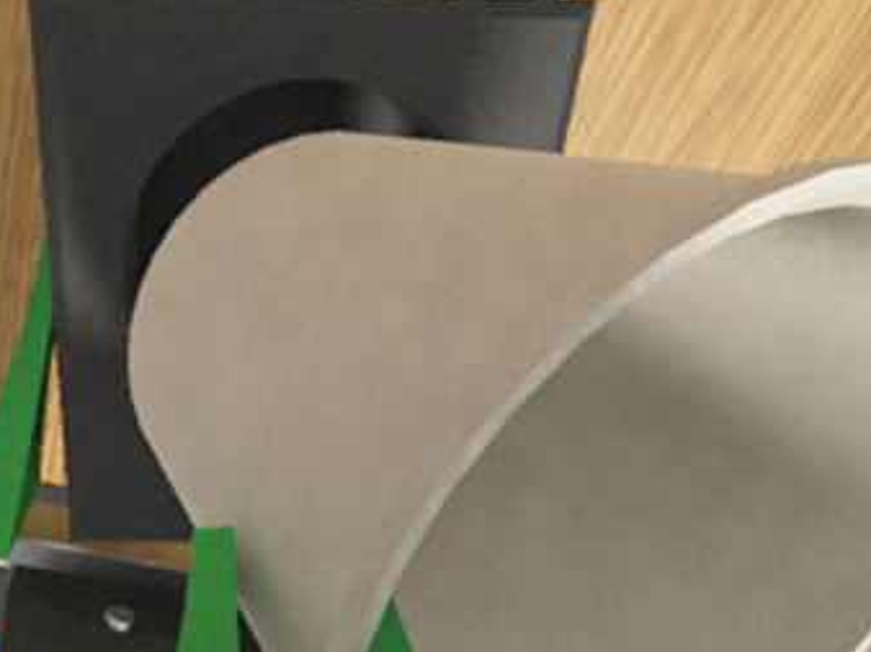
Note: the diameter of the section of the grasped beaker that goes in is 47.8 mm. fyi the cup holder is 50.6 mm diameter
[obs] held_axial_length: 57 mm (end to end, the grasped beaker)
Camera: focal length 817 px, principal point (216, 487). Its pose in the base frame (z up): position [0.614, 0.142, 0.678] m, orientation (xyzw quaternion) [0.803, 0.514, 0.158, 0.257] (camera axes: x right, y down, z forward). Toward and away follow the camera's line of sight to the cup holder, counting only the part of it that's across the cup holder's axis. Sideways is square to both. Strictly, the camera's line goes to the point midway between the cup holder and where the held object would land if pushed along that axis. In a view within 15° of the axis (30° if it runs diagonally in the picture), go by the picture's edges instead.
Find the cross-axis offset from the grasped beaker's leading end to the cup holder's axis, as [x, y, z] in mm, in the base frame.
[-2.6, 1.1, -0.3]
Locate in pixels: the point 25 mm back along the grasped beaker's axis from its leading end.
(435, 426)
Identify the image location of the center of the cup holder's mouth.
(304, 282)
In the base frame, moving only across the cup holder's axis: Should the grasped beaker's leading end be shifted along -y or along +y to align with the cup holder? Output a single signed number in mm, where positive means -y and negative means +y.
-1.1
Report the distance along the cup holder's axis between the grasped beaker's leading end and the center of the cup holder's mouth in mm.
16.3 mm
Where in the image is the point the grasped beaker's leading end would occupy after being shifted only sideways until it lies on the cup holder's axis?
(317, 321)
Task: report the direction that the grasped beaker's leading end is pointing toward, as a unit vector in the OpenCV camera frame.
[-0.36, -0.47, 0.81]
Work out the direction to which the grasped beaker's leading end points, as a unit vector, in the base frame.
[-0.08, -0.37, -0.92]
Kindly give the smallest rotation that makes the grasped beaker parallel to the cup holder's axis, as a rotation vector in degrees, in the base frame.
[19, -9, 2]
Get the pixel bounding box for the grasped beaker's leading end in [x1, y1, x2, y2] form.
[129, 134, 480, 512]
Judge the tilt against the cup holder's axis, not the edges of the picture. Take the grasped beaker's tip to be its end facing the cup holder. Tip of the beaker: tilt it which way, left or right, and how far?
20° to the right
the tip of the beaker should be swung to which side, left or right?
right
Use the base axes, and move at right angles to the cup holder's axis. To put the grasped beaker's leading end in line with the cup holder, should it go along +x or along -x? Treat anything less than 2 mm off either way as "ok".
-x
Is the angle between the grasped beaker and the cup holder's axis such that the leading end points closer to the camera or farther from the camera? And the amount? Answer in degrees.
8° closer
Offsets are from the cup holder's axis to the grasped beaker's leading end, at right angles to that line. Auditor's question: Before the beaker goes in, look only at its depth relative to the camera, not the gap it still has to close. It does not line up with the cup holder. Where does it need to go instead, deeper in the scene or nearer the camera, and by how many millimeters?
Nearer the camera, 2.7 mm
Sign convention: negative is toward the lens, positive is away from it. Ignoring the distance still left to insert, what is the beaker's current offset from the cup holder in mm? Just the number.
2.7
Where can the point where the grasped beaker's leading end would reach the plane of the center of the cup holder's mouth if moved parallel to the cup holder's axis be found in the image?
(304, 303)
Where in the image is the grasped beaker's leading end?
(317, 343)
